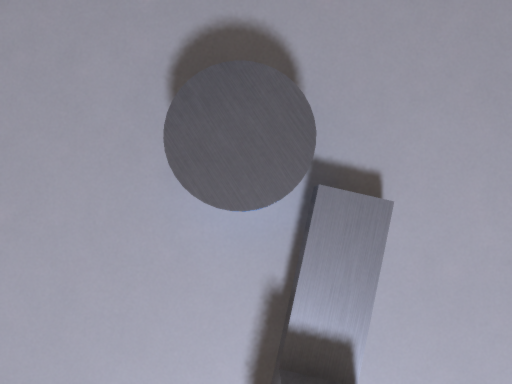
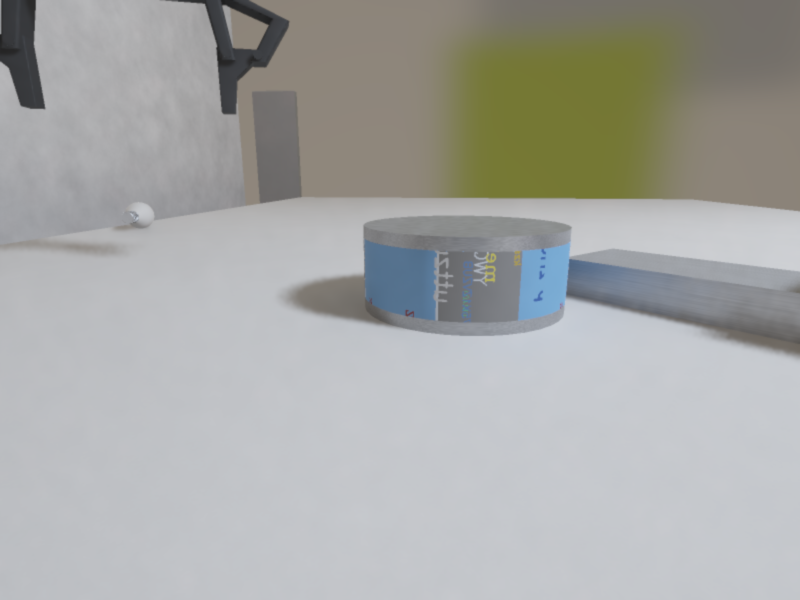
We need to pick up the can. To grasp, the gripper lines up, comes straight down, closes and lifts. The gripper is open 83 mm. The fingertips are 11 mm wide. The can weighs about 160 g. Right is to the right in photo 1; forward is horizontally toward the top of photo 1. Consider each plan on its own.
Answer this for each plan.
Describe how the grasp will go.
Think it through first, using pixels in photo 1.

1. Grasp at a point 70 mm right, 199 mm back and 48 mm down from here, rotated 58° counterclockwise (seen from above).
Open fingertips: (194, 229) and (339, 175)
Their height above the table: 38 mm
Way in: clear.
Between the pads: nothing. They close 3 mm short of it.
Answer: The fingers miss it, and close on air.

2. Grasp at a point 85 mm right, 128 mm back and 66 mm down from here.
Open fingertips: (235, 46) and (344, 127)
Their height above the table: 20 mm
Way in: clear.
The fingers overlap it by 15 mm from their tips.
They only catch its edge, so the first finger pushes it aside.
Answer: A finger catches its edge, and pushes it aside.
